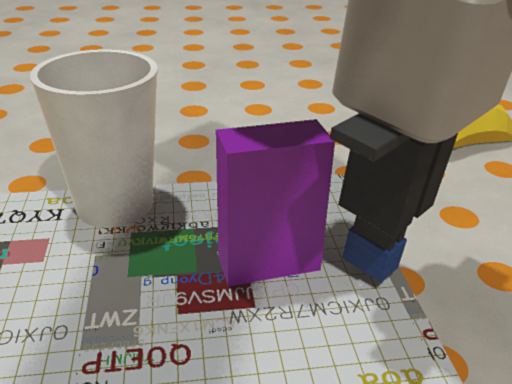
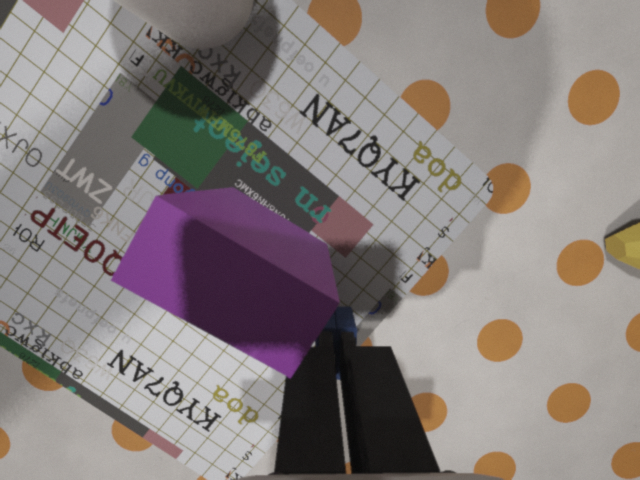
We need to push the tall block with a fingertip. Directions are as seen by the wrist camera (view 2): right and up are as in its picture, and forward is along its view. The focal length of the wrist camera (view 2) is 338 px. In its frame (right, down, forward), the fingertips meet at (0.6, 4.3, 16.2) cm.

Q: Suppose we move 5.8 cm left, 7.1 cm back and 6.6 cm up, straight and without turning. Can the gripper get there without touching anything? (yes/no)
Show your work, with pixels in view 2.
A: Path of the gripper's tip: (333, 330) to (128, 157)
Height above the table: 0.8 cm to 6.4 cm
After 1.2 cm, a finger hits the tall block at (295, 333).
Answer: no
